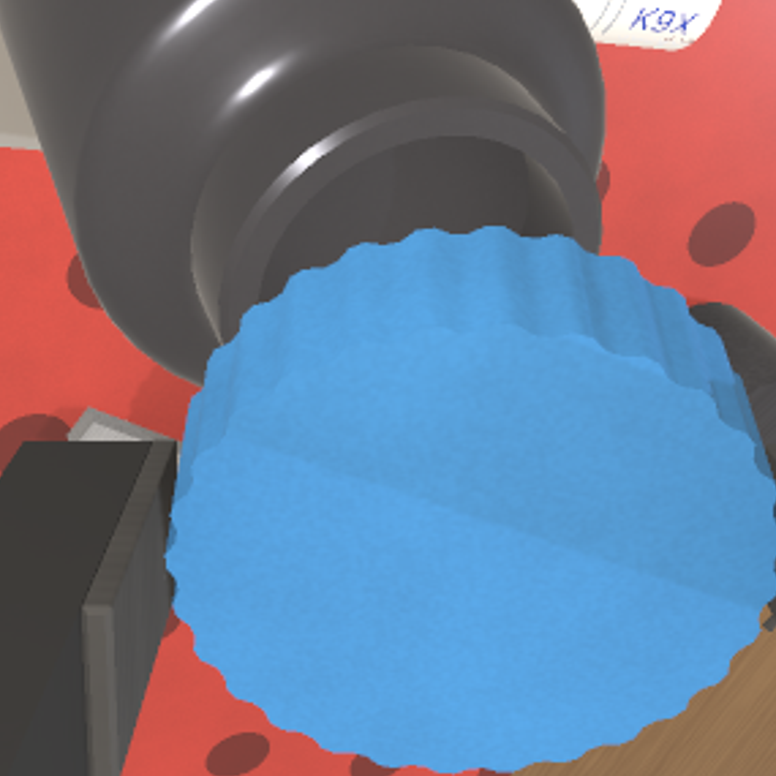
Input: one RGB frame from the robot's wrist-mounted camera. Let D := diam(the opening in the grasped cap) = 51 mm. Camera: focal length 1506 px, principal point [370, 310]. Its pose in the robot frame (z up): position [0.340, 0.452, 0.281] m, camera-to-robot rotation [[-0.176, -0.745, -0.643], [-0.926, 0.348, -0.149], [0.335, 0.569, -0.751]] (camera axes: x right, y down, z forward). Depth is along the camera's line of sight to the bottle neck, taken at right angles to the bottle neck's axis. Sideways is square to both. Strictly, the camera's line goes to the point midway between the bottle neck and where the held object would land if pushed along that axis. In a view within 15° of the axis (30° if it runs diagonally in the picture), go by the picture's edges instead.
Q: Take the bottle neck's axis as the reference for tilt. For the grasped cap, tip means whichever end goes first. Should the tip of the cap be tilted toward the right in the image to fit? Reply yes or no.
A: no
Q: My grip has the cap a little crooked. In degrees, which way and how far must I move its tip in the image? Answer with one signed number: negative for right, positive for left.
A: 17°
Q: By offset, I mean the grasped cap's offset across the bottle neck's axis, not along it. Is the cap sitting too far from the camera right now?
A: No
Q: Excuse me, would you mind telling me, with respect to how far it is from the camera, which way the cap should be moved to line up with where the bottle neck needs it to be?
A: Farther from the camera
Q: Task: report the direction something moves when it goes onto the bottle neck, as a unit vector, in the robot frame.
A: [0.00, 0.00, -1.00]
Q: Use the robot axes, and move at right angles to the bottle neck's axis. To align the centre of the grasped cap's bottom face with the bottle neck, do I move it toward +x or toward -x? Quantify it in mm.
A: 4 mm -x
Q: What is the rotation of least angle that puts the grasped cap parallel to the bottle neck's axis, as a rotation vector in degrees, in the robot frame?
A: [19, -6, 0]
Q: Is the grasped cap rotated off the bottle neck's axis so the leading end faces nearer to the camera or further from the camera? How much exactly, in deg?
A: 11° further
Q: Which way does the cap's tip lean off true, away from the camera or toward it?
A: Away
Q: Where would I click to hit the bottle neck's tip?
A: [420, 284]
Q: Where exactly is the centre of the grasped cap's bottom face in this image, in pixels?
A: [466, 466]
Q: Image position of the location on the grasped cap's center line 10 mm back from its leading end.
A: [470, 535]
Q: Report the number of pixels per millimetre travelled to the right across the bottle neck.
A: 8.4
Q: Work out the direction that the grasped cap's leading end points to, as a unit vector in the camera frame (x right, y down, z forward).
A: [0.01, -0.57, 0.82]
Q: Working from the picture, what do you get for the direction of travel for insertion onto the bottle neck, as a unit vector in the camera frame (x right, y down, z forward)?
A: [-0.33, -0.57, 0.75]
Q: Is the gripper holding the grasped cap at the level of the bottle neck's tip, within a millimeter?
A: No
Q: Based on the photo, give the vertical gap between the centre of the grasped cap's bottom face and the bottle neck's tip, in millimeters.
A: 34
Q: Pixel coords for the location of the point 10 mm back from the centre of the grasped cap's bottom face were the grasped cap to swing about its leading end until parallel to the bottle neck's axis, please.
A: [506, 534]
